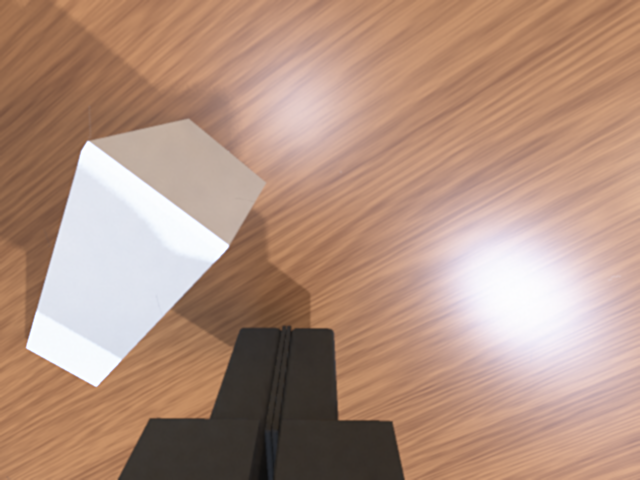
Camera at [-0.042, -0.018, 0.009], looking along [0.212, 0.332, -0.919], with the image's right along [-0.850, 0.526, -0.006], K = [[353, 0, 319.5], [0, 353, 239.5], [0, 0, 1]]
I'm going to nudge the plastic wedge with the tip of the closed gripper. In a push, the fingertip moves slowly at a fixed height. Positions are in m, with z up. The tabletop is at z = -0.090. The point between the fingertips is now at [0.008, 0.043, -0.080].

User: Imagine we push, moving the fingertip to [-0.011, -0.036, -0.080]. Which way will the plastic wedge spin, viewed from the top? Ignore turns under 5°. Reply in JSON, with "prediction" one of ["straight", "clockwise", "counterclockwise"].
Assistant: {"prediction": "counterclockwise"}

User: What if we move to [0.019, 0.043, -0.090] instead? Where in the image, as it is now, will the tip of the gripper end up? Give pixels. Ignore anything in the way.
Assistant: [264, 349]

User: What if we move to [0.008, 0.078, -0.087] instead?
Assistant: [342, 406]

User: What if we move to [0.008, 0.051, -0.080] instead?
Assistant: [302, 372]

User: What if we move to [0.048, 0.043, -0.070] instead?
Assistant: [180, 429]

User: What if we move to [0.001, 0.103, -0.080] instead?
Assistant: [393, 456]
